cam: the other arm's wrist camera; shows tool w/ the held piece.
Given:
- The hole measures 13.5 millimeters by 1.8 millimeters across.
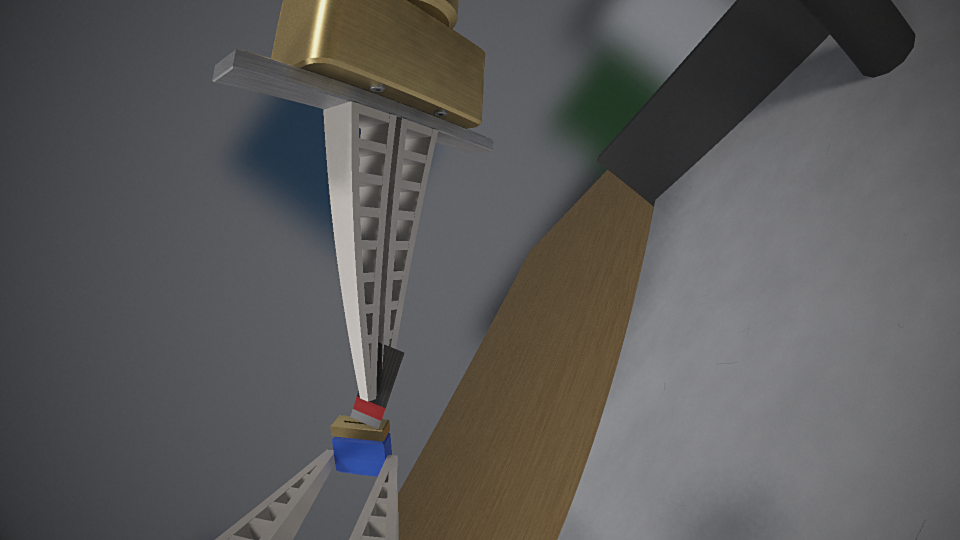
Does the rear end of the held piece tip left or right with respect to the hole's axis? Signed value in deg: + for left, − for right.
-19

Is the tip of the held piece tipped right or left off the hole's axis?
left

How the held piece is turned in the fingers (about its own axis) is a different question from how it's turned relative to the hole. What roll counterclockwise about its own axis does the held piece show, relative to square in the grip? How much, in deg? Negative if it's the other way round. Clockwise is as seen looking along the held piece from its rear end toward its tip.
28

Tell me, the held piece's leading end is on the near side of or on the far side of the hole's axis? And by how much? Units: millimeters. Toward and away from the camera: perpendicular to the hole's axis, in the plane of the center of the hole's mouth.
5.4 mm to the near side

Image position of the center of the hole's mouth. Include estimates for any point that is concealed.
[359, 422]

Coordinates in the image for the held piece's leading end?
[364, 422]

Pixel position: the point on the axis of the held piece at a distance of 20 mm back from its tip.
[378, 380]

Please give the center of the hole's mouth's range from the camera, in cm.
18.2 cm

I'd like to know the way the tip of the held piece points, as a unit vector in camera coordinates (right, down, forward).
[-0.35, 0.94, 0.07]

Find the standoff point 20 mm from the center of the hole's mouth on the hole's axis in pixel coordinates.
[356, 377]

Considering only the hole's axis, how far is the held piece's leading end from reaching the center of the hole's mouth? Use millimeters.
2.3 mm

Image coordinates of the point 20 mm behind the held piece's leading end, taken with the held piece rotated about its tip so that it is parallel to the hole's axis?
[360, 376]

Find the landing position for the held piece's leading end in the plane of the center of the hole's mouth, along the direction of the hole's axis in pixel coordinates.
[365, 427]
